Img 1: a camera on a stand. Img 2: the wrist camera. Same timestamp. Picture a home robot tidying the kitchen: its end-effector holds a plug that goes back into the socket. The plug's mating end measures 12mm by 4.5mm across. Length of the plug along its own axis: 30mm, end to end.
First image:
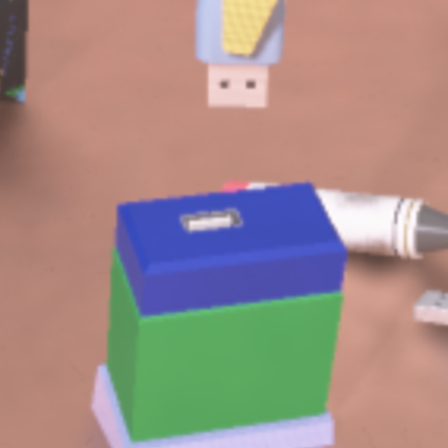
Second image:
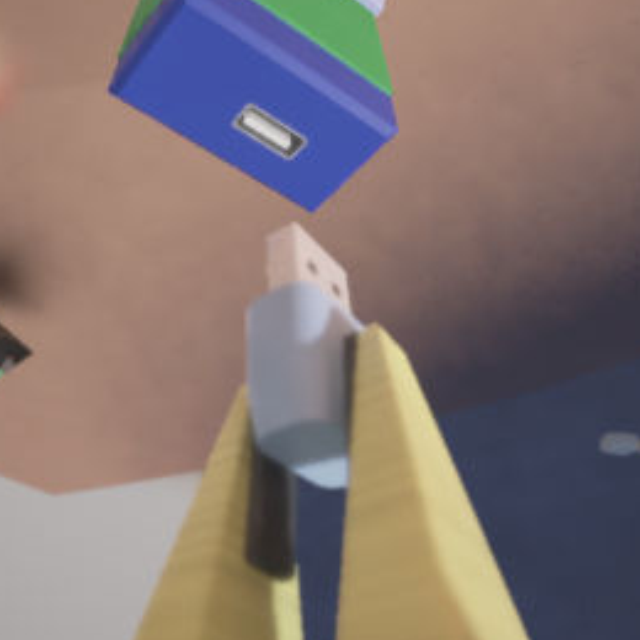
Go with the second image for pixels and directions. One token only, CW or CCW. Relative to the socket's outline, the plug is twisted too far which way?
CW

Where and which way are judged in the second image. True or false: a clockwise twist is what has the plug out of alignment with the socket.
True

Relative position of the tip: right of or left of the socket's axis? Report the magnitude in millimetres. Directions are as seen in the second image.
5.3 mm right

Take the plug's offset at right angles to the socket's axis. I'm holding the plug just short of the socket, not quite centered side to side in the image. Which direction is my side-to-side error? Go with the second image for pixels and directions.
Rightward.

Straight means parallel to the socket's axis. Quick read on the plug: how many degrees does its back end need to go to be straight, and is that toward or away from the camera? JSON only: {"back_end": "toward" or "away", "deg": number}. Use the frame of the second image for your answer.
{"back_end": "toward", "deg": 2}

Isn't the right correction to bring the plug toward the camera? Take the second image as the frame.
No

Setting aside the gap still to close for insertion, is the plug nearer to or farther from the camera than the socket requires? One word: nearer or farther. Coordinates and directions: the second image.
nearer

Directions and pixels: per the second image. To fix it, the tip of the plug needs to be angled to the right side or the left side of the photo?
It needs to be angled to the right side.

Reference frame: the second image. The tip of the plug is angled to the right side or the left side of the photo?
It is angled to the left side.

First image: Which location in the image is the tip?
[236, 100]

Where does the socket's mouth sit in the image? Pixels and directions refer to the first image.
[211, 220]

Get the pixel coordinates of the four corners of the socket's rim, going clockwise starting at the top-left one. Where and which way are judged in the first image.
[182, 216], [234, 210], [240, 224], [187, 230]

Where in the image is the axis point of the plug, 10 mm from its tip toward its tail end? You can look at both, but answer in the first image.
[238, 60]

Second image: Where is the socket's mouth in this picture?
[270, 132]

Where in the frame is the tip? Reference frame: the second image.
[306, 254]

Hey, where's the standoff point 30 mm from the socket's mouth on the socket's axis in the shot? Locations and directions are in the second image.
[268, 248]

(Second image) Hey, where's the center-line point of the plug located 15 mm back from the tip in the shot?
[315, 345]

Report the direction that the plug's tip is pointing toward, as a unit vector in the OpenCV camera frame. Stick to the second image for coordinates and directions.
[-0.08, -0.68, 0.73]

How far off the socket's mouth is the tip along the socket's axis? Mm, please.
38.3 mm

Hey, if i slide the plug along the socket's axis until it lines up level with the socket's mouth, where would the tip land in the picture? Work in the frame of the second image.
[300, 99]

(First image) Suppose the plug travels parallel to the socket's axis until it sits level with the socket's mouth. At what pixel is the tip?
[222, 244]

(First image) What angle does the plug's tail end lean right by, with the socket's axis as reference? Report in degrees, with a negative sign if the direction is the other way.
-3
